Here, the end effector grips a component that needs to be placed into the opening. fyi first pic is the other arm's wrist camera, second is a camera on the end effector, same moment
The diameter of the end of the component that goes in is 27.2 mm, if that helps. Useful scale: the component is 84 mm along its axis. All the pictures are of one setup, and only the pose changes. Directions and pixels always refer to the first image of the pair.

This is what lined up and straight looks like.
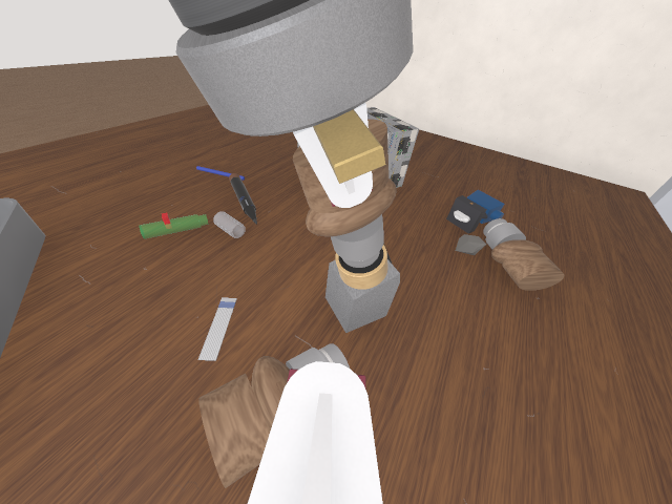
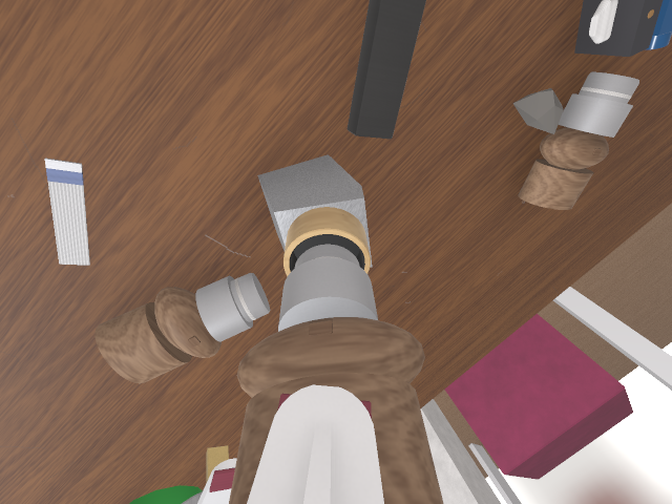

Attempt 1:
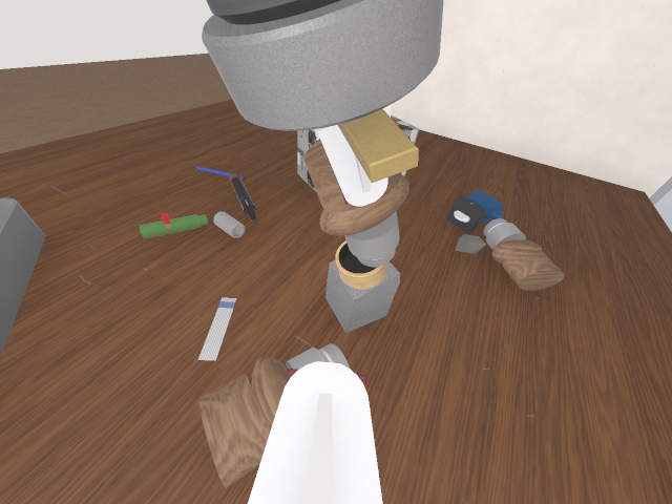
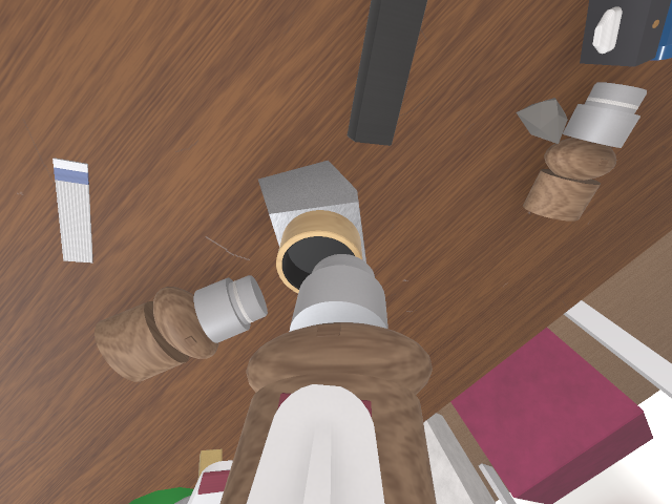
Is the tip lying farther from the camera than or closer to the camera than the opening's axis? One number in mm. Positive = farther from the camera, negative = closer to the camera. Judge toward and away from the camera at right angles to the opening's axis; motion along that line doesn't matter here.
-1.2

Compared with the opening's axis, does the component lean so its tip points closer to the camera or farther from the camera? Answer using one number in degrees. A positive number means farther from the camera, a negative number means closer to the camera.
-1.4
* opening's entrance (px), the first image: (360, 254)
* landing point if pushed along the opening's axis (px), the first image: (376, 253)

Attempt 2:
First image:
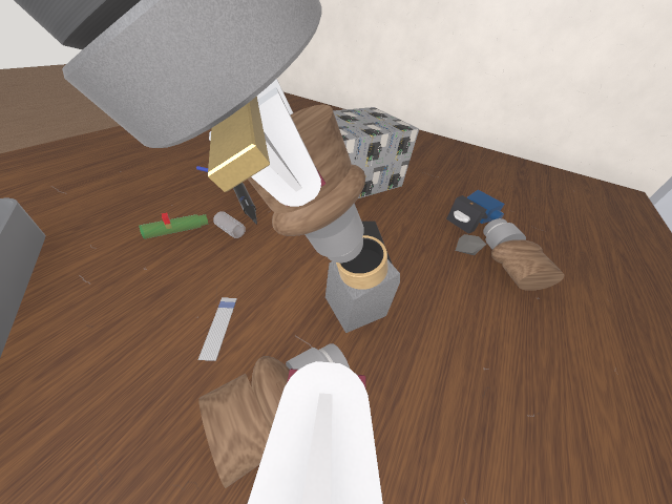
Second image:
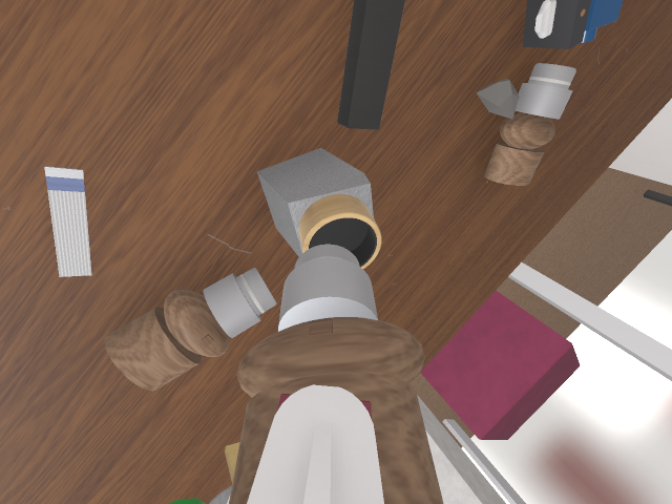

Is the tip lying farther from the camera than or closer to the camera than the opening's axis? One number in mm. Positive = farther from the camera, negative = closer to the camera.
-1.0

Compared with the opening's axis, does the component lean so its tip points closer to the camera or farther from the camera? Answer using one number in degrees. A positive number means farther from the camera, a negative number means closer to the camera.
1.6
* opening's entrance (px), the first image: (360, 254)
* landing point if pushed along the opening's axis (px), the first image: (347, 258)

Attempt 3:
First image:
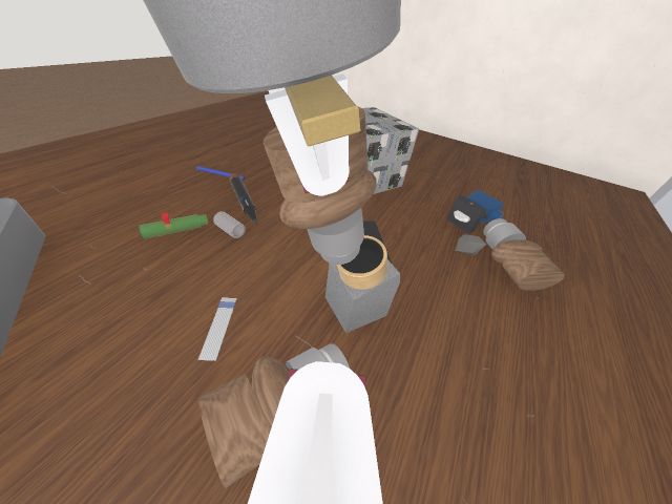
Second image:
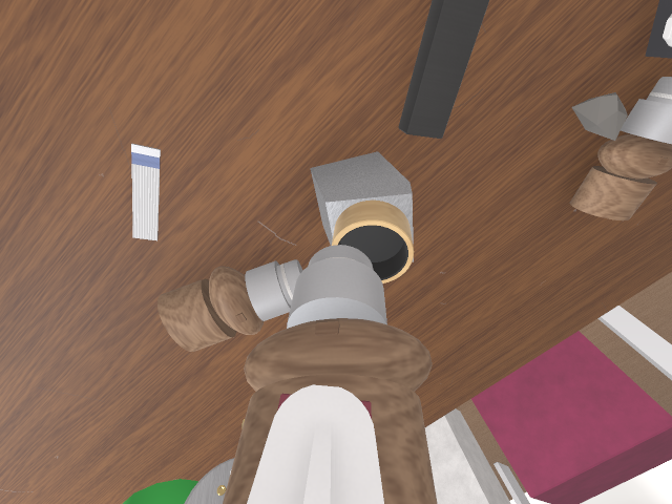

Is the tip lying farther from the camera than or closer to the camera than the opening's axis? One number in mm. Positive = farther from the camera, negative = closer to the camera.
-1.1

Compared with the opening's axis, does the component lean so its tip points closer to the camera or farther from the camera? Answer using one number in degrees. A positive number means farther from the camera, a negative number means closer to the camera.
-0.8
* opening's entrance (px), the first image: (360, 254)
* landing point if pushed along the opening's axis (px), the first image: (343, 260)

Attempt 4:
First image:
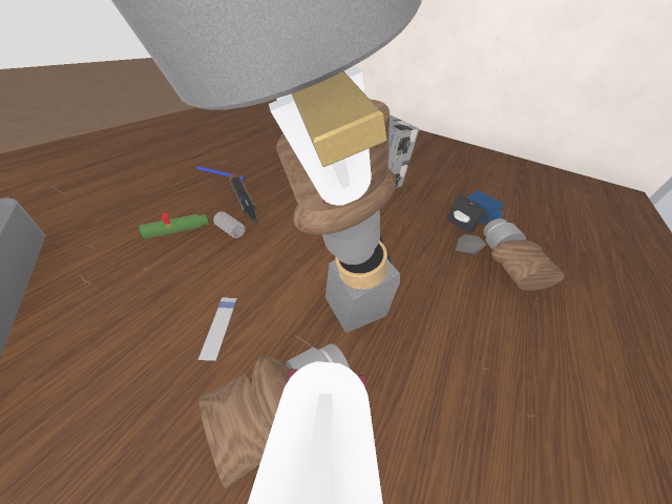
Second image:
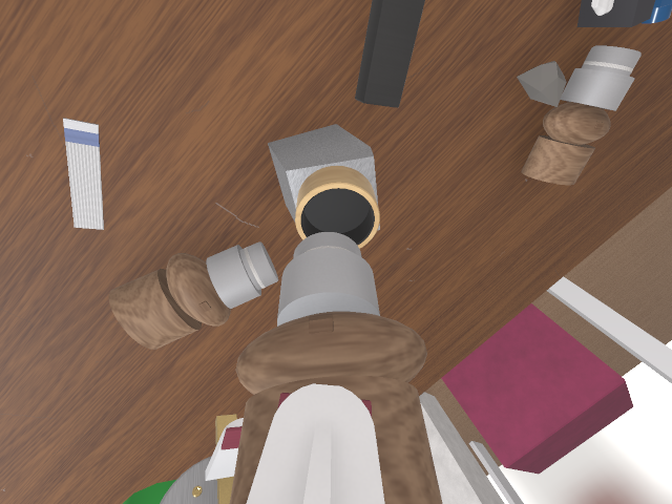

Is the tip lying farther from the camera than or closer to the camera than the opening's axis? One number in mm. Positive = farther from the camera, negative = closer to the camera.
-6.4

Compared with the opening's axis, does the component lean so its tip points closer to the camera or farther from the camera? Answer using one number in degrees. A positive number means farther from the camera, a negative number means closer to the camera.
5.5
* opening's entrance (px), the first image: (360, 254)
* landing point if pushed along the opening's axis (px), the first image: (357, 262)
